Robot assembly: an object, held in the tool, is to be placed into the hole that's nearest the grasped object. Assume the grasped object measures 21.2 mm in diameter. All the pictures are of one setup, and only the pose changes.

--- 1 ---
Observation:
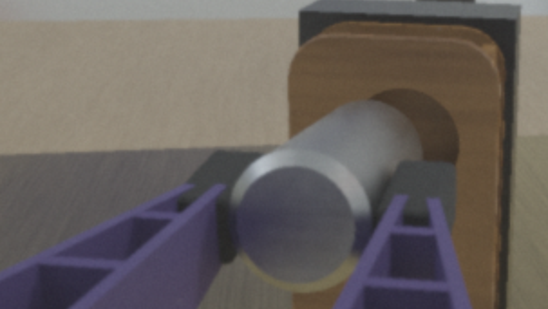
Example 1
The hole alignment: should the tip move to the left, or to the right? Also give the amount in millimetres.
3 mm right

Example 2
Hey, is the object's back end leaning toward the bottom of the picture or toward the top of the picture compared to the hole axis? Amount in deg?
5.4° up

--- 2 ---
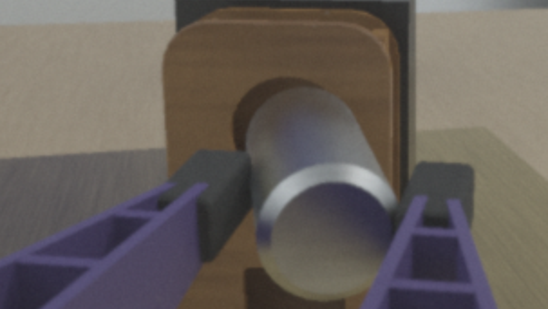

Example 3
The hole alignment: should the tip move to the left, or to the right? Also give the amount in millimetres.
4 mm left

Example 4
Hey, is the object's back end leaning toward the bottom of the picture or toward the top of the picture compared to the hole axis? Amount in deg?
0.6° down

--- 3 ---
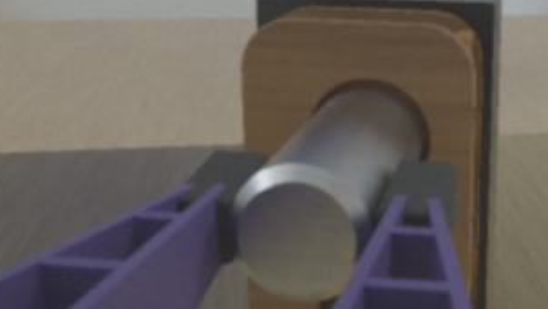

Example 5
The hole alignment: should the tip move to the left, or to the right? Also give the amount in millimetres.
0 mm

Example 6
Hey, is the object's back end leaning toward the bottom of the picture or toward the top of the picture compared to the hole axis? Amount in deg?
0.0°

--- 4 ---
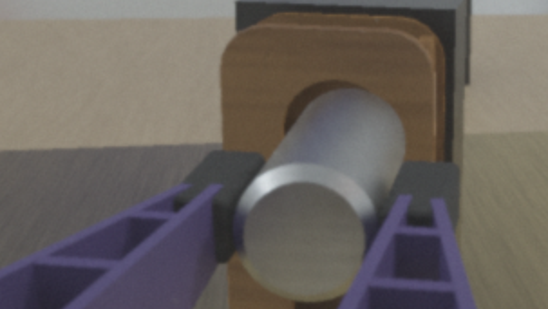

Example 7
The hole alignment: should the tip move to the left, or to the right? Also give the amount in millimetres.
6 mm left

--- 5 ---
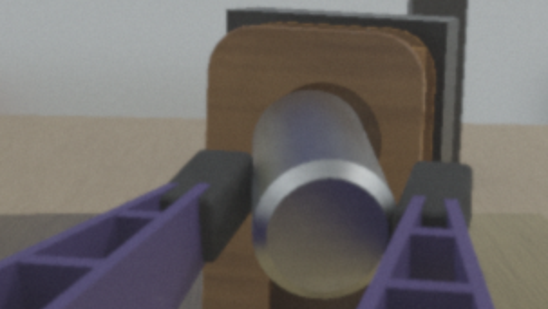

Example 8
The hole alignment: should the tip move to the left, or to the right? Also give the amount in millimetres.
0 mm

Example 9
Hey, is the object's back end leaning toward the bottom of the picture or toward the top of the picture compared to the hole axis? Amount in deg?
6.1° down

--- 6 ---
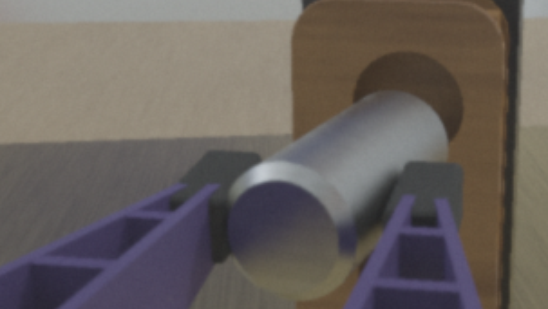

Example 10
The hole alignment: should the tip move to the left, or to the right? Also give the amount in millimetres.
2 mm left

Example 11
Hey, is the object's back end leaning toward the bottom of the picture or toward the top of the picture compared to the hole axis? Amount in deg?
0.0°
